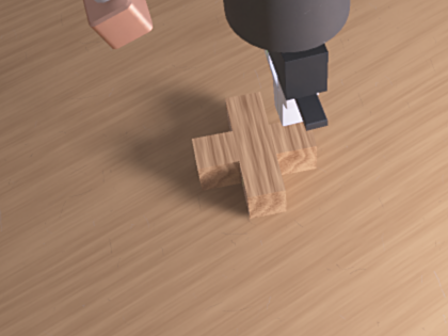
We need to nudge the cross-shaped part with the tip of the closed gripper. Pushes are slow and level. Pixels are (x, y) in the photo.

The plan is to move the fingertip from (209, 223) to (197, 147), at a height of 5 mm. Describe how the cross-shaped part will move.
It slides, and turns clockwise by about 45° (seen from above).
